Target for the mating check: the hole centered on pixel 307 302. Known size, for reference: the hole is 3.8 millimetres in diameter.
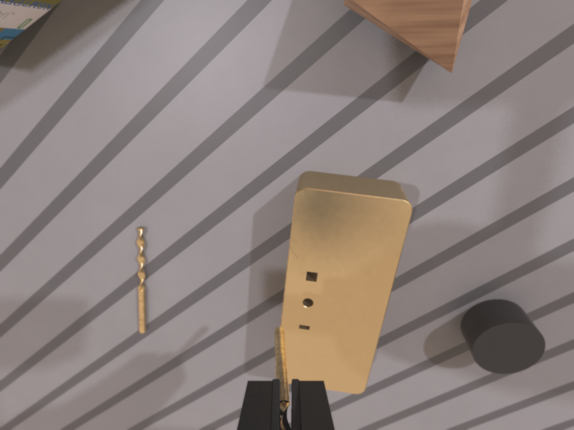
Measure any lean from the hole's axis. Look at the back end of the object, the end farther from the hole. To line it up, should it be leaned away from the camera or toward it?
Toward it
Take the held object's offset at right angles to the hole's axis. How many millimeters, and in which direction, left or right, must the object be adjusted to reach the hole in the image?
8 mm, right
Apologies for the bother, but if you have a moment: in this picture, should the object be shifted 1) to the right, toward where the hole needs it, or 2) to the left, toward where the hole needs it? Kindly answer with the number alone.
1
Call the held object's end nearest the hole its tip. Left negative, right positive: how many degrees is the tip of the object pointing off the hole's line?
-10°
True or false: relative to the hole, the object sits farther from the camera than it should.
False
